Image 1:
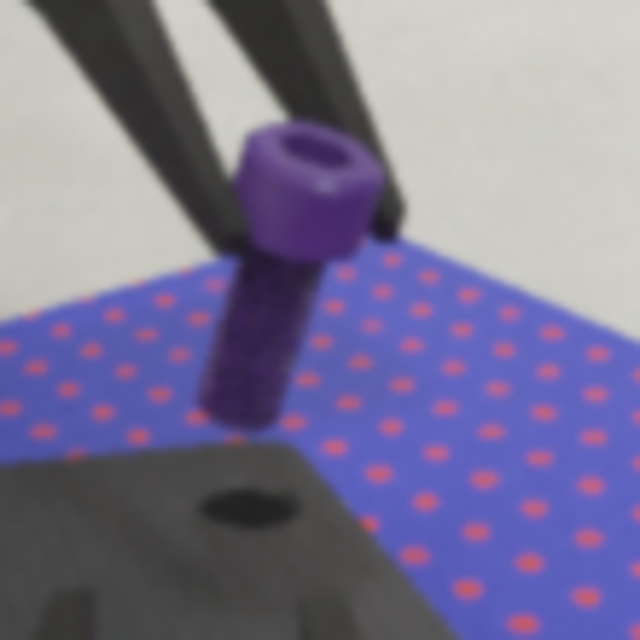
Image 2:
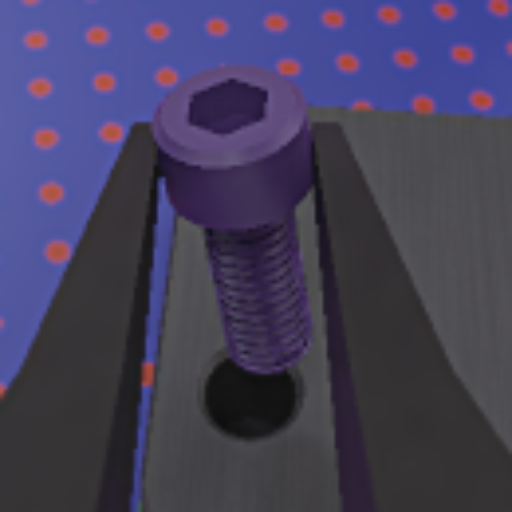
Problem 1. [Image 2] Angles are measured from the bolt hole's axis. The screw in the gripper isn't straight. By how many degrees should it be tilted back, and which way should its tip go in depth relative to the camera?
11°, tip away from the camera
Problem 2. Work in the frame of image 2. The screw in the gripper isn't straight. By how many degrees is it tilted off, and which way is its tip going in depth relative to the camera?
11°, tip toward the camera
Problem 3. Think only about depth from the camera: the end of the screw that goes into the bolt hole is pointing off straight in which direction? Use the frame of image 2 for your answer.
Toward the camera
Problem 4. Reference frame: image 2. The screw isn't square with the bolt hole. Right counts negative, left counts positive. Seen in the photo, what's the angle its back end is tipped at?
8°
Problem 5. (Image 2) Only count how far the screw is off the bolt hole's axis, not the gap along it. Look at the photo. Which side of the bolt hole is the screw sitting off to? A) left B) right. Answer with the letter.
B
